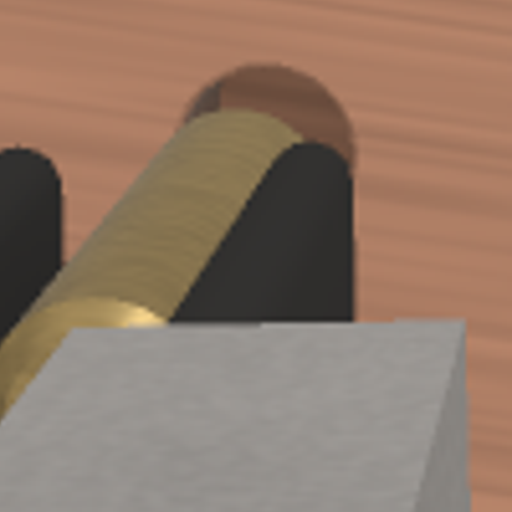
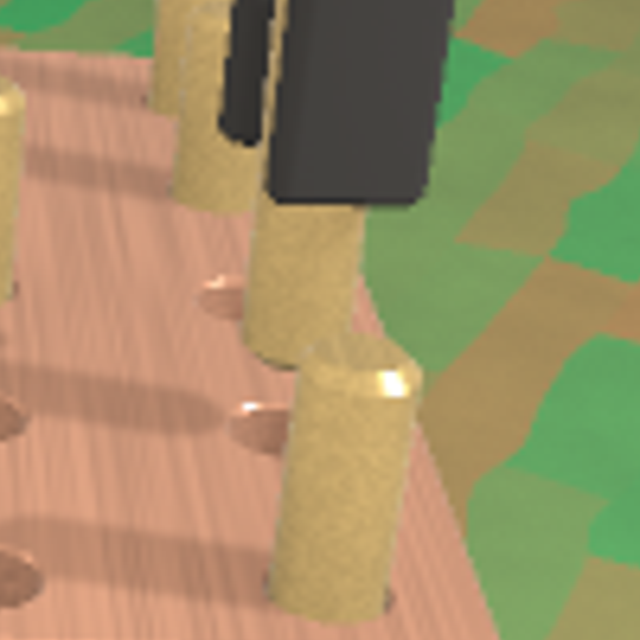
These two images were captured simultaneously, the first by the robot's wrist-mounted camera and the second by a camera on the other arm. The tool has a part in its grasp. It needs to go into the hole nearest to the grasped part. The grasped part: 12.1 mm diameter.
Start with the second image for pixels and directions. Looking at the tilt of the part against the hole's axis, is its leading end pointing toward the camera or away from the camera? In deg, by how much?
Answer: 0°
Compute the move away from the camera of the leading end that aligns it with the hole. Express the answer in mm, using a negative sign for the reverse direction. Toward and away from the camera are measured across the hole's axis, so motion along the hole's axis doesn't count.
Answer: 0.0
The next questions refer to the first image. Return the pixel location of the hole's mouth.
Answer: [264, 155]
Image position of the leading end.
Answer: [241, 190]
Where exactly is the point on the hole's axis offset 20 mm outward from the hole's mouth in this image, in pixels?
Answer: [211, 235]
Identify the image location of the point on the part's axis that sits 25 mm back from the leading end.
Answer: [162, 311]
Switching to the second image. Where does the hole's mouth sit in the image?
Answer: [282, 430]
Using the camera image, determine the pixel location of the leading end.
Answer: [292, 355]
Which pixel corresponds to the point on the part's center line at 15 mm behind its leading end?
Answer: [307, 229]
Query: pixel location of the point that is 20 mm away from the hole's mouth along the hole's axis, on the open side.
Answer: [304, 266]
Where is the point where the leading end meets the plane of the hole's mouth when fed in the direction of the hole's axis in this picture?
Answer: [282, 430]
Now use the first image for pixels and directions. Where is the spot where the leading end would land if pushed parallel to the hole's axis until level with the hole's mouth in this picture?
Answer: [264, 155]
